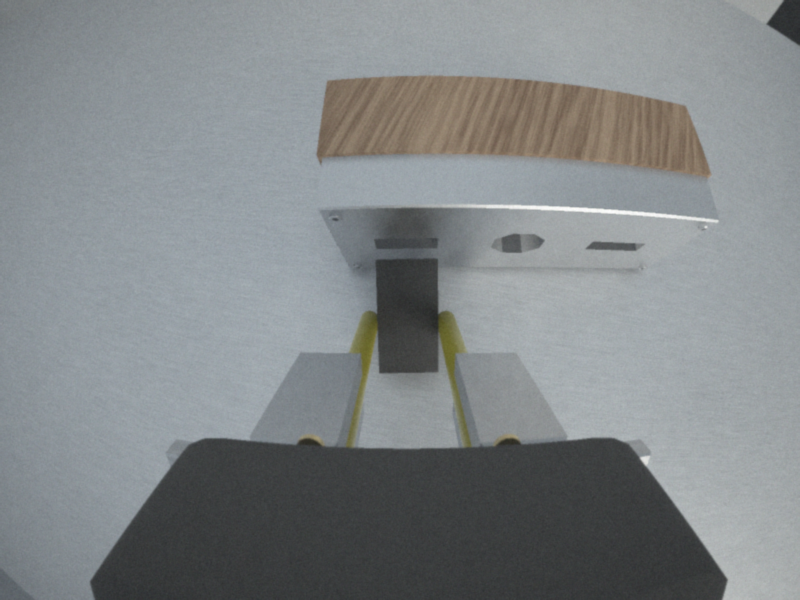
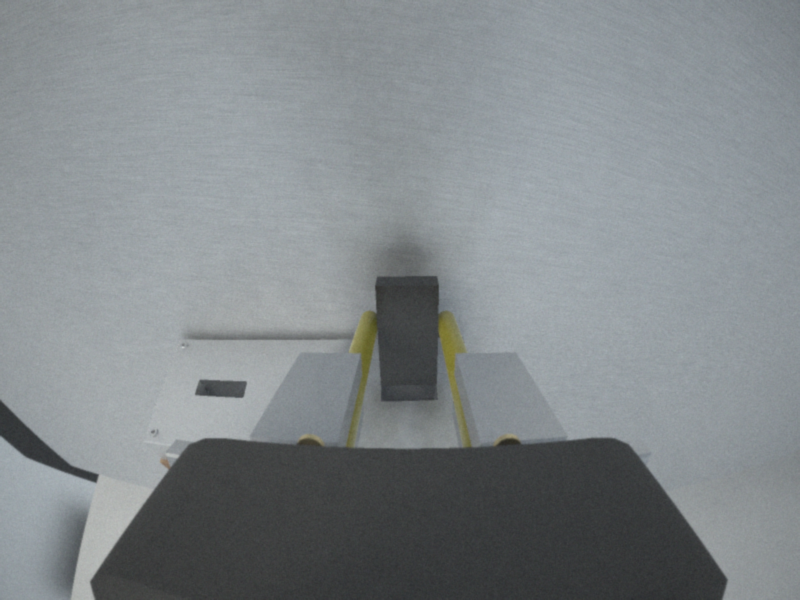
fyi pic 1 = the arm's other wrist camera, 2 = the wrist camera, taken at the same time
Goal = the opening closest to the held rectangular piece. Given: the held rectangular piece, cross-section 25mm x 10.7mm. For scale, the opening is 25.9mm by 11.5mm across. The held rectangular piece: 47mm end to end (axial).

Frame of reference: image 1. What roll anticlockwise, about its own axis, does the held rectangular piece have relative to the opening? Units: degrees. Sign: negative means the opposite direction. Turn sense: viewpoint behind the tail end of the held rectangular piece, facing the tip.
-2
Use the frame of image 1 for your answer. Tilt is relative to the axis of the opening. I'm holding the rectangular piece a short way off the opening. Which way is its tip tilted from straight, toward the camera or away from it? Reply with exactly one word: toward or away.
toward
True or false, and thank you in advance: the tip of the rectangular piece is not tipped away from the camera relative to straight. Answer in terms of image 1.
True
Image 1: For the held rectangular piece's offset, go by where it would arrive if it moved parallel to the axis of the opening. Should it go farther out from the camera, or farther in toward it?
Farther in toward the camera, 3.0 mm.
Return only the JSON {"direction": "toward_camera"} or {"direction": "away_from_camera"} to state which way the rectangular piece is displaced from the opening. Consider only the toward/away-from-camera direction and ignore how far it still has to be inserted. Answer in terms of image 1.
{"direction": "away_from_camera"}
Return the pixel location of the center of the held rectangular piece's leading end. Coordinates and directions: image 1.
[406, 259]
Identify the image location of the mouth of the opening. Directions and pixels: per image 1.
[406, 243]
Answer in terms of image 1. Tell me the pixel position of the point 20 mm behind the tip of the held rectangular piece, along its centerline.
[407, 306]
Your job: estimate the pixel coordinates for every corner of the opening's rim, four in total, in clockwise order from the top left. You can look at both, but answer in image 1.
[373, 238], [438, 238], [437, 248], [376, 249]
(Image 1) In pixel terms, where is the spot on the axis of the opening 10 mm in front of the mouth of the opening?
[406, 266]
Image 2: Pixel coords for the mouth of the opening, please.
[409, 390]
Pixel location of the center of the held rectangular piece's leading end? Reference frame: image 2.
[408, 378]
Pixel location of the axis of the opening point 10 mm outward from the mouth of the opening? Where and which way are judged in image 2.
[409, 378]
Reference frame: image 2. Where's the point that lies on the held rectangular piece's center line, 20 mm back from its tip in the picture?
[408, 340]
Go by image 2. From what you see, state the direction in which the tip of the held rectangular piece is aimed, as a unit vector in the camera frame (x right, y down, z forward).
[0.02, 0.92, 0.40]
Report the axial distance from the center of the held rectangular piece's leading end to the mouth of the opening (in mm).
5.6
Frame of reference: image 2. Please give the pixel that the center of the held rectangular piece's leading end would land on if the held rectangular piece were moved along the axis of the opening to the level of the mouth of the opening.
[408, 384]
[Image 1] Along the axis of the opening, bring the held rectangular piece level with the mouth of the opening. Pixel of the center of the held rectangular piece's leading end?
[406, 246]
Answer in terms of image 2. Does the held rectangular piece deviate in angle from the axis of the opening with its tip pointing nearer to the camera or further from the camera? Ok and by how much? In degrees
21° nearer
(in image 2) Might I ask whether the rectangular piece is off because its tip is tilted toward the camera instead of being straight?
Yes
